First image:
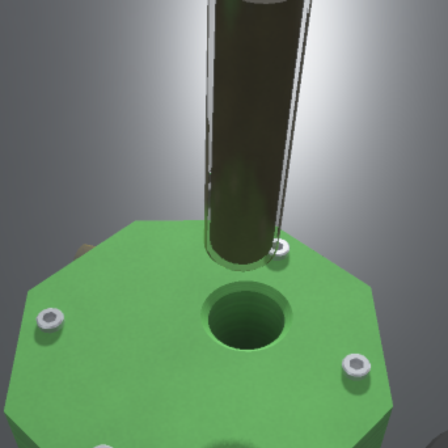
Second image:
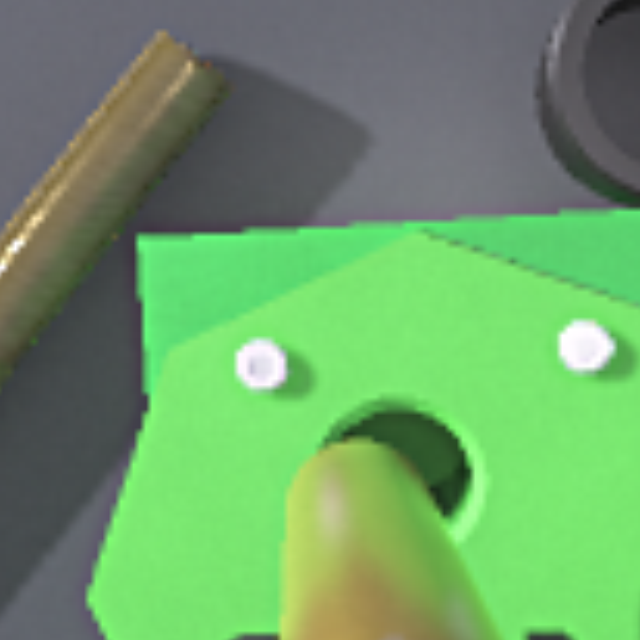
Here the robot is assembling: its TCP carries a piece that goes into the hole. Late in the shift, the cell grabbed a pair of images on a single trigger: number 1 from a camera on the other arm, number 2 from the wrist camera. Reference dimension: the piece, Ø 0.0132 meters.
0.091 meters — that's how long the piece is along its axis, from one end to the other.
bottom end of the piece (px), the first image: (240, 245)
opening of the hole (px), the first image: (246, 314)
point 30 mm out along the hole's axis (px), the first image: (250, 194)
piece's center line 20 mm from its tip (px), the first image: (247, 161)
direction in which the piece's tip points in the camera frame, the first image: [-0.03, 0.57, 0.82]
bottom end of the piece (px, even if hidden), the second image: (357, 509)
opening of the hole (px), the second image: (399, 481)
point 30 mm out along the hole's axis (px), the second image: (387, 537)
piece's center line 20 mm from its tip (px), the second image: (366, 551)
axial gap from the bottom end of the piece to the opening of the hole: 15.5 mm
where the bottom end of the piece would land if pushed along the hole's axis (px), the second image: (366, 483)
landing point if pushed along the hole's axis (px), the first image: (239, 302)

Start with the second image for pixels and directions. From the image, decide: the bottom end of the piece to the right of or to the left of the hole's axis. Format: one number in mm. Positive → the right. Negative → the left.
-3.3

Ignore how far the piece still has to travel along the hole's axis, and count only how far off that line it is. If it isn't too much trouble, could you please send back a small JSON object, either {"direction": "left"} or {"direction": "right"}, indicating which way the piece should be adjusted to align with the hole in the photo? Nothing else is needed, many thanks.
{"direction": "right"}

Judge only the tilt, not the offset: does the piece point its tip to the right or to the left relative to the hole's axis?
left

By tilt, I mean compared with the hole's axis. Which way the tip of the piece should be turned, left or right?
It should be turned to the right.
